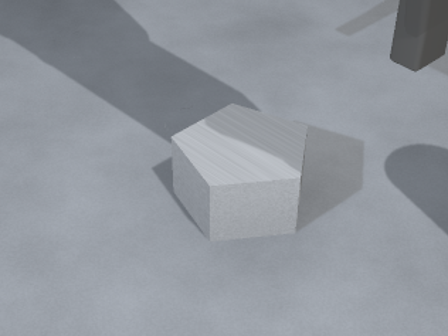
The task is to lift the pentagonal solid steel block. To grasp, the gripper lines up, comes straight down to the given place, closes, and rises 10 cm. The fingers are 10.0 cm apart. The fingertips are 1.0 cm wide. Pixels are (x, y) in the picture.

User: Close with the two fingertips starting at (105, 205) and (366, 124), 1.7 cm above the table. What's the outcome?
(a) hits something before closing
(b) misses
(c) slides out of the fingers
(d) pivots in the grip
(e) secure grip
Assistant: e
